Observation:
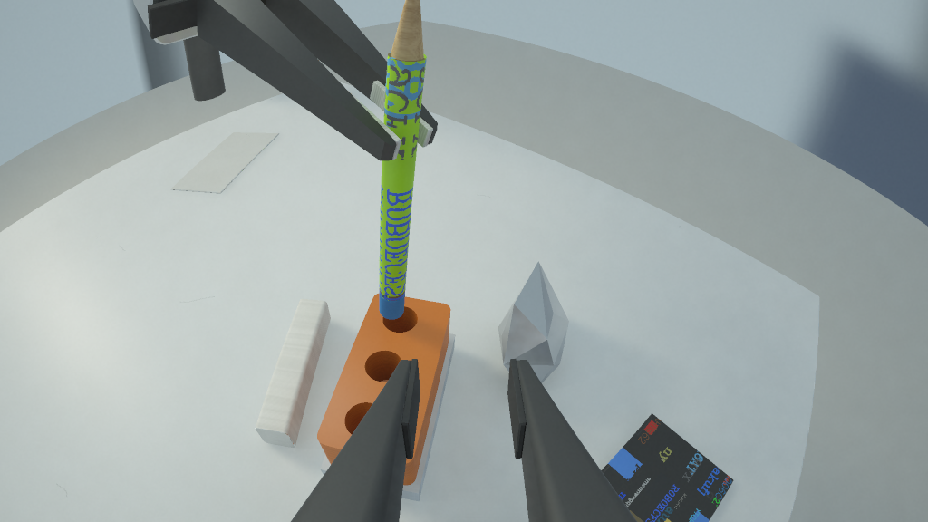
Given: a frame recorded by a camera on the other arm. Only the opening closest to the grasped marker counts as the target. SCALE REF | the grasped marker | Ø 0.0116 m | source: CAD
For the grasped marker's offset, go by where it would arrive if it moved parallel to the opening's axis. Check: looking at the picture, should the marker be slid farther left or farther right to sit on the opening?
Farther right

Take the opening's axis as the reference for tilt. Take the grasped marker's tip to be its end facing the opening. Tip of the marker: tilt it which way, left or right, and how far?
4.0° to the right

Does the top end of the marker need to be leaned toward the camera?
No

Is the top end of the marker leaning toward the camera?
Yes
